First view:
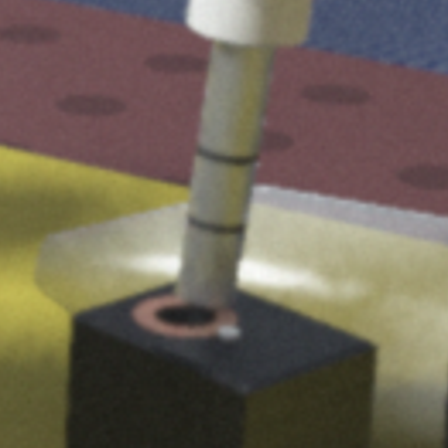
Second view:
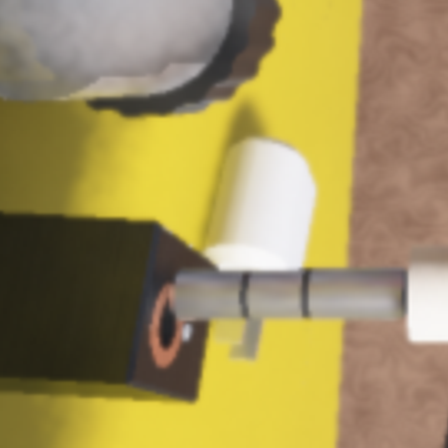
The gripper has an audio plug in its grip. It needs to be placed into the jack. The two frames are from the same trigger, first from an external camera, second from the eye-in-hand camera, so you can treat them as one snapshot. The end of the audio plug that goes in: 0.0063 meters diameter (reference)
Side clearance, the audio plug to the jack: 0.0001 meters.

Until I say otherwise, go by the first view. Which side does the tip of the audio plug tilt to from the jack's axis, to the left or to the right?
left

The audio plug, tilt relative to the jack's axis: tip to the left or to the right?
left

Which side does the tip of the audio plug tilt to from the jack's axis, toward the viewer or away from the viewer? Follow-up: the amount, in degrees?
toward, 1.2 deg

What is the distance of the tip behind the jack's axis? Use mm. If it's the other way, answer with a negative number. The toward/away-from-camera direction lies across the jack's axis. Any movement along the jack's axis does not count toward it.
3.1

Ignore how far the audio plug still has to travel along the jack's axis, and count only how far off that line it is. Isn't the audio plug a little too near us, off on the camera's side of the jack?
No

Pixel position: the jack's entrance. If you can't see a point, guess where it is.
(185, 316)

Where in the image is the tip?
(204, 303)

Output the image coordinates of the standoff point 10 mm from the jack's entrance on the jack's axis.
(190, 226)

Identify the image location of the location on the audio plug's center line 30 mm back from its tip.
(247, 29)

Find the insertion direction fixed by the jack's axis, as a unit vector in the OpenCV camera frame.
[-0.02, 0.94, 0.34]

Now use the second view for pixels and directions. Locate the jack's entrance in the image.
(168, 323)

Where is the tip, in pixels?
(174, 294)

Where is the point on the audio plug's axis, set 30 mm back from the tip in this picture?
(411, 292)

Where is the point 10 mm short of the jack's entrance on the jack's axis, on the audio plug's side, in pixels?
(246, 328)

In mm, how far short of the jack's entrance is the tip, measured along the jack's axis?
0.3 mm

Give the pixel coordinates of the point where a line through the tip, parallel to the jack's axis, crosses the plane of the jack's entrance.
(171, 294)

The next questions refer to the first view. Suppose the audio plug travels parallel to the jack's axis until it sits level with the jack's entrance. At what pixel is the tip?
(203, 306)

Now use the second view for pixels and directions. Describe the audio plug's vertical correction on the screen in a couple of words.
Move it down

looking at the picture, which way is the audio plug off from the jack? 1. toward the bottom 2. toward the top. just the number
2

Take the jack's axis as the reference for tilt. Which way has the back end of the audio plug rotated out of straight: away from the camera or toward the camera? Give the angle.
Away from the camera, 3.3°

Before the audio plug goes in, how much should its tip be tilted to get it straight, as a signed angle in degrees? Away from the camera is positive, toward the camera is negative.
+3.3°
